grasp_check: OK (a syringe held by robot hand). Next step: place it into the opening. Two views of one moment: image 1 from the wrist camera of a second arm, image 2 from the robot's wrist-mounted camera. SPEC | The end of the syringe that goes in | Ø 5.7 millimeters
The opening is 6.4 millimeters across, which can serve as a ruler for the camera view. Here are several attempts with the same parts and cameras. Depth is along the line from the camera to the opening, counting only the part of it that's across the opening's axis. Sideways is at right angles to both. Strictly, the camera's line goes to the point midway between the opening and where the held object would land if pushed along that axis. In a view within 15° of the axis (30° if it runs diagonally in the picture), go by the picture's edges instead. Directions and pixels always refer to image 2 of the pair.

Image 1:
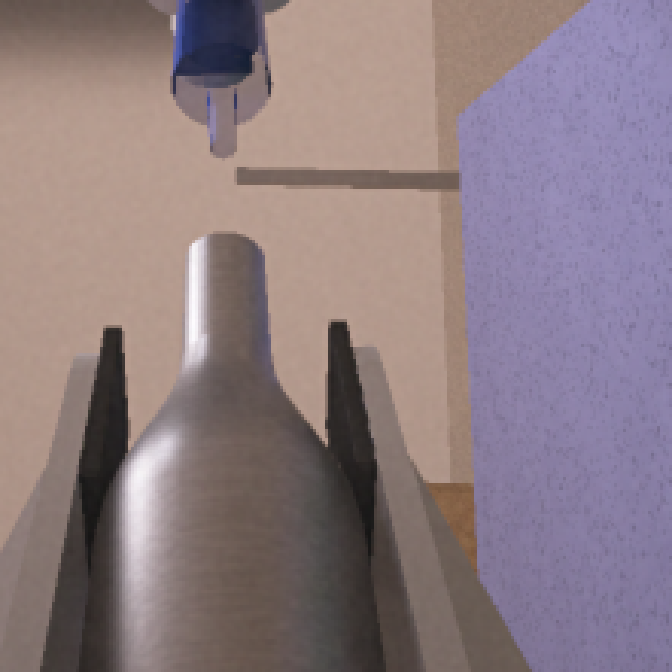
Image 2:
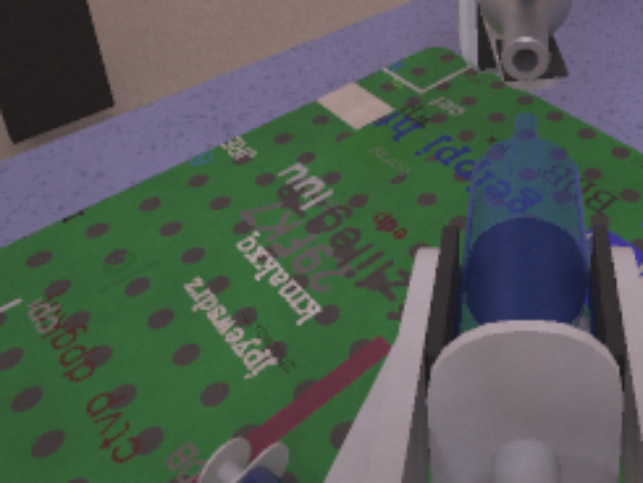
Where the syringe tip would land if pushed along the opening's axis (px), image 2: (525, 60)

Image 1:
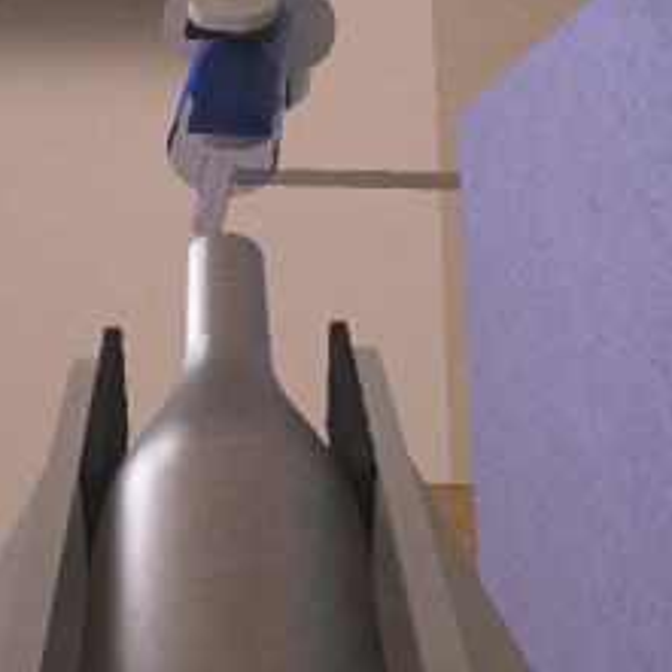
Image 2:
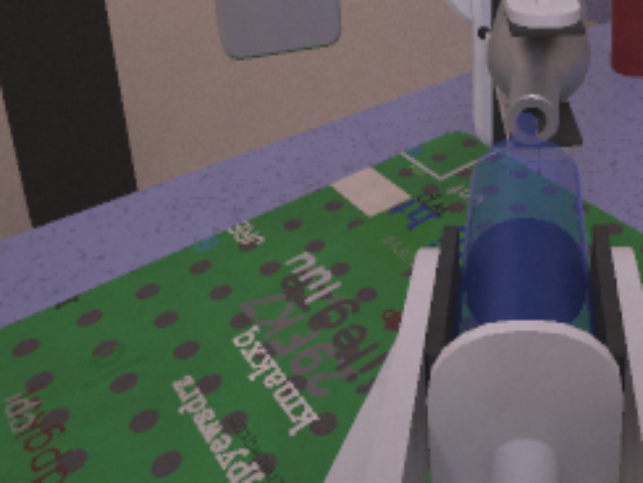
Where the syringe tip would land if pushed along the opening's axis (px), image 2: (526, 109)

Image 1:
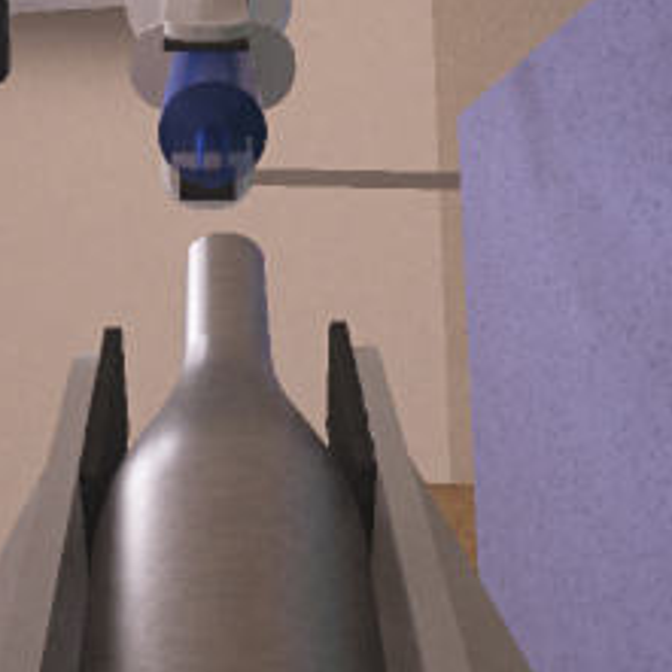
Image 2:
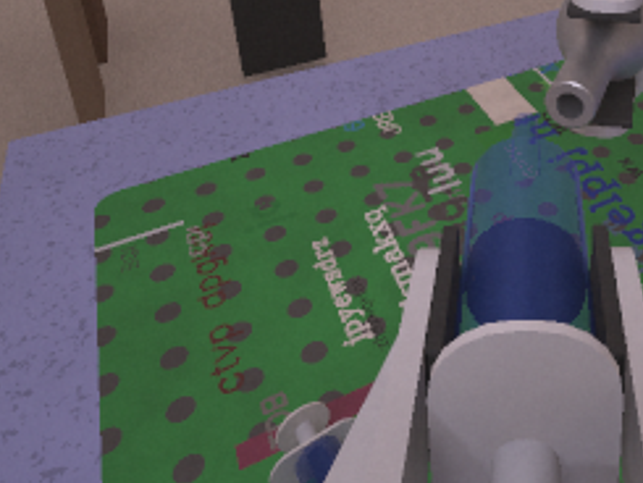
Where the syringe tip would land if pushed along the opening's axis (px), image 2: (541, 94)

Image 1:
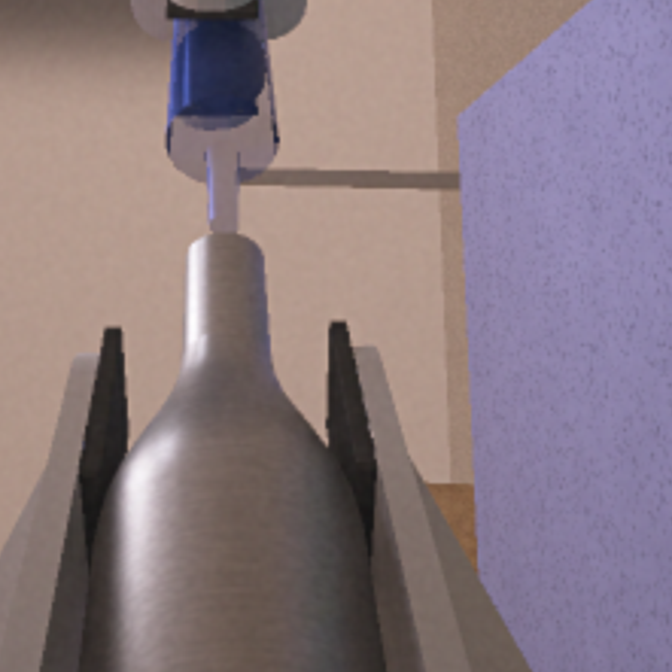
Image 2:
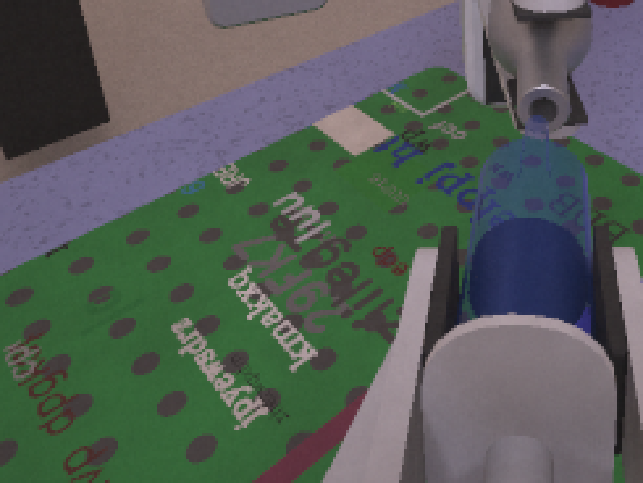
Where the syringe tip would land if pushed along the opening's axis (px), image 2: (536, 110)

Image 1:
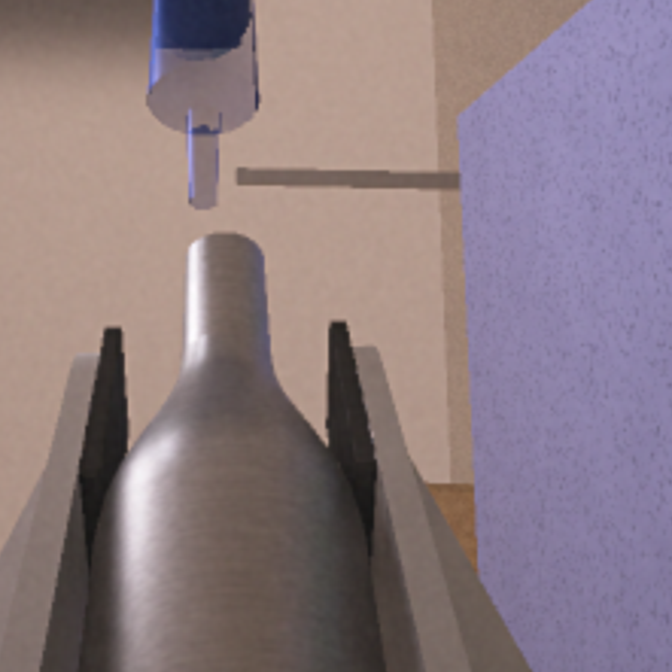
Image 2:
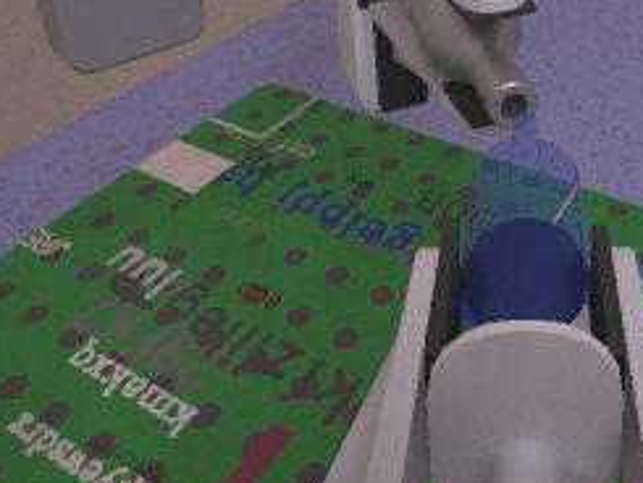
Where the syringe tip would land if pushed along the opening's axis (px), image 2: (509, 94)

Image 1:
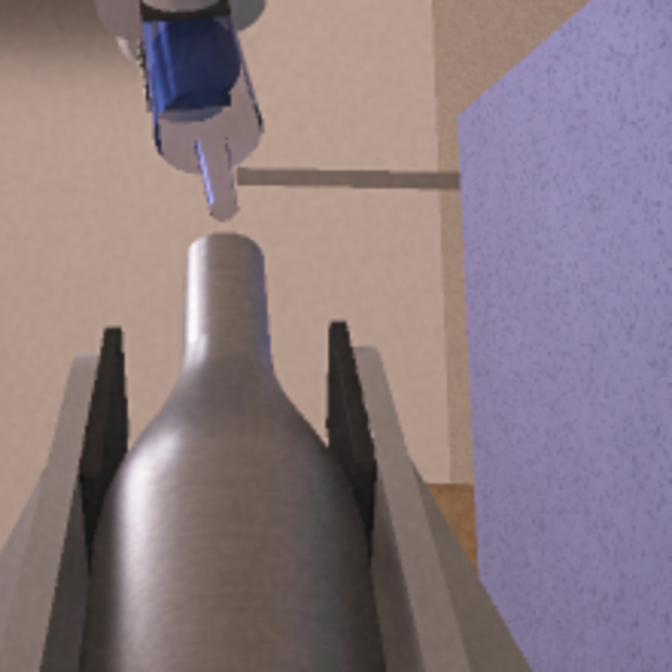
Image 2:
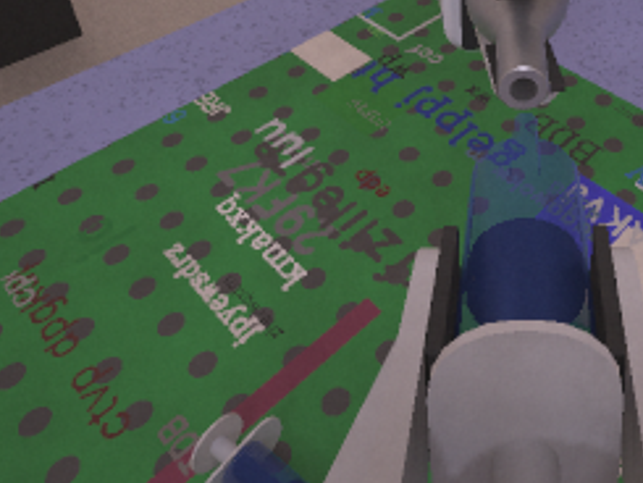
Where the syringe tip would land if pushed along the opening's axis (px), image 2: (523, 89)
